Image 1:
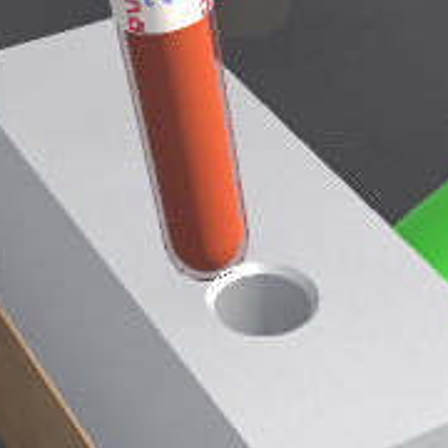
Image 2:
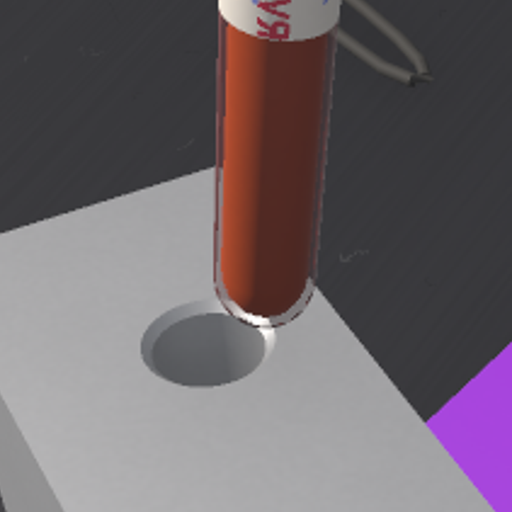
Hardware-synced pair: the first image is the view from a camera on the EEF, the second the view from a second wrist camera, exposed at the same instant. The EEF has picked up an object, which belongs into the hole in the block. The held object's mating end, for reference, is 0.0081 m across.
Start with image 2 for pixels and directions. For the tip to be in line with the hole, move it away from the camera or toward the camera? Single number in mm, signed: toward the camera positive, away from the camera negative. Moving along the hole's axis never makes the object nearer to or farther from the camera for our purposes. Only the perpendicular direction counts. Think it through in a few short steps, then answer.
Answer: Image 2: tip at (262, 315), hole at (207, 342)
Image 1: tip at (212, 271), hole at (262, 298)
Let g be the gap along the axis, d the offset away from image 2's camera, and s the offset to the right in image 2
s ≈ 4.7 mm
In image 2 it looks 1.5 mm out along the axis: 0.77 g + 0.64 d - 0.01 s = 1.5
In image 1 it looks 2.5 mm out along the axis: 0.76 g - 0.63 d - 0.13 s = 2.5
Solving: g = 3.1 mm, d = -1.3 mm
So: -1.3
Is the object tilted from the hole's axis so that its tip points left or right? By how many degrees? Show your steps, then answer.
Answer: Tip at (262, 315)
20 mm back along its center line: (274, 98)
If it were straight, that would be at (236, 93)
The difference has a component of 36.8 px right
At about 14.09 px/mm, that's 36.8 / 14.09 = 2.6 mm
Its back end leans asin(2.6 / 20) = 7° that way, so its tip points left
So: left, 7°
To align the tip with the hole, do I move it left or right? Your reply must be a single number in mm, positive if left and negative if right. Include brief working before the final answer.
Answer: Tip at (262, 315), hole at (207, 342)
Gap along the axis ≈ 3.1 mm
Pushed straight in, it lands at (265, 344)
Its miss has a component of 57.2 px right
Scale that way ≈ 12.19 px/mm
Offset = 57.2 / 12.19 = 4.7 mm
So: +4.7
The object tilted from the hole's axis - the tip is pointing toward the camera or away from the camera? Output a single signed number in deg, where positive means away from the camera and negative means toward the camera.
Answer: +2
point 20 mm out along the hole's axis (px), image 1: (266, 118)
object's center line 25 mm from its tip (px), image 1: (167, 30)
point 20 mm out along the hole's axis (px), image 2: (175, 129)
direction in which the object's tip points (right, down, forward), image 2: [-0.12, 0.64, 0.76]
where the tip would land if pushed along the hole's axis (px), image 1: (212, 296)
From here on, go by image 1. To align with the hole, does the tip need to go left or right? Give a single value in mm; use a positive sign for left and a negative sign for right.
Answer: -4.8
